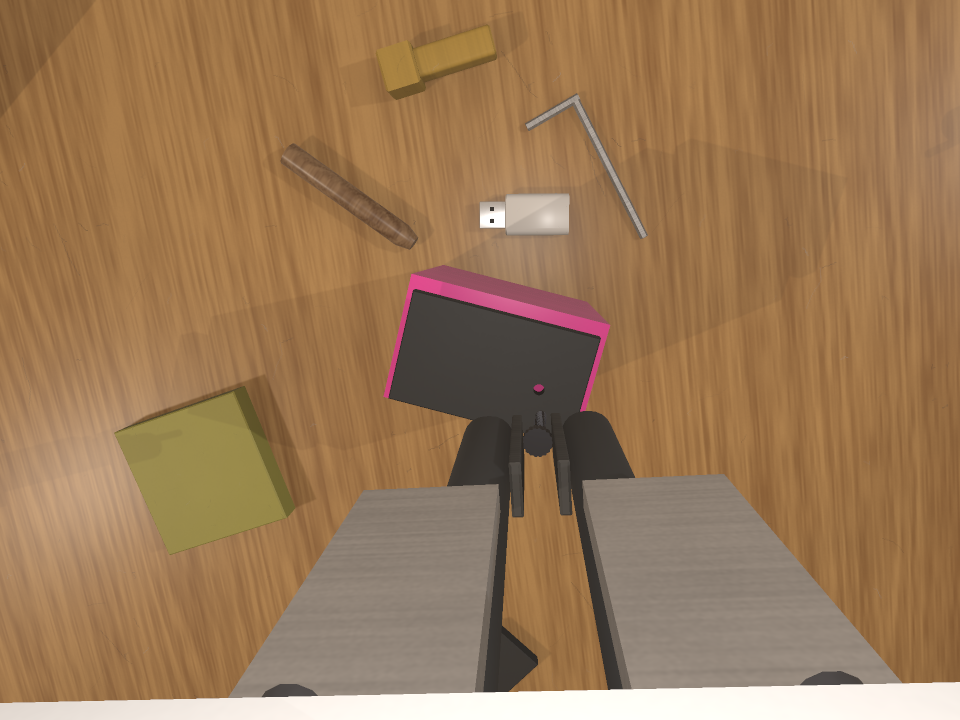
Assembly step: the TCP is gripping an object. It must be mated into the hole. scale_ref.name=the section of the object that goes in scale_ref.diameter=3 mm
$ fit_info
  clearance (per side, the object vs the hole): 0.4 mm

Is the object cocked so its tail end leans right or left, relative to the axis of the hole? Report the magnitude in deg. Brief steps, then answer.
Tip at [541, 415]
20 mm back along its center line: [537, 439]
If it were straight, that would be at [542, 437]
The difference has a component of 4.9 px left
At about 4.23 px/mm, that's 4.9 / 4.23 = 1.2 mm
Its tail end leans asin(1.2 / 20) = 3° that way, so its tip points right
Final answer: Left, 3°
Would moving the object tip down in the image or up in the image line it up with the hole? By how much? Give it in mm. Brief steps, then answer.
Tip at [541, 415], hole at [538, 389]
Gap along the axis ≈ 40.2 mm
Pushed straight in, it lands at [538, 383]
Its miss has a component of 6.1 px up in the image
Scale that way ≈ 2.98 px/mm
Offset = 6.1 / 2.98 = 2.0 mm
Final answer: Down, 2.0 mm
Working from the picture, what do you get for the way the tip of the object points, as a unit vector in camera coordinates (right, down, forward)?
[0.12, -0.21, 0.97]
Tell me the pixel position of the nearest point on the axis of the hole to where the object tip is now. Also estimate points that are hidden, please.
[541, 423]
